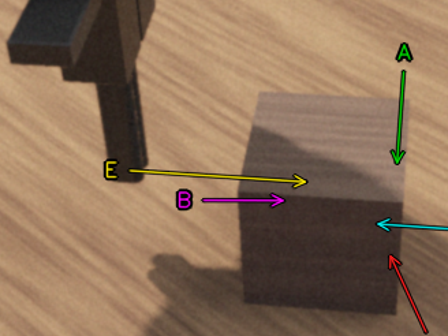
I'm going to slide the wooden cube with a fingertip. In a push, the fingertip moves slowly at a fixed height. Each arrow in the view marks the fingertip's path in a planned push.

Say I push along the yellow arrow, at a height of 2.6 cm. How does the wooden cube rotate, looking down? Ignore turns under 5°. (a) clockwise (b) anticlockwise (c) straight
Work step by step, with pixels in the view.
The push goes from (129, 170) to (305, 181).
In the view, it goes mostly right.
The center of mass is at (326, 201). Projected to the push's height, it's at (327, 184).
The push's line passes through the center of mass.
Pushing right, through the center of mass, slides it with almost no turn.
Answer: c
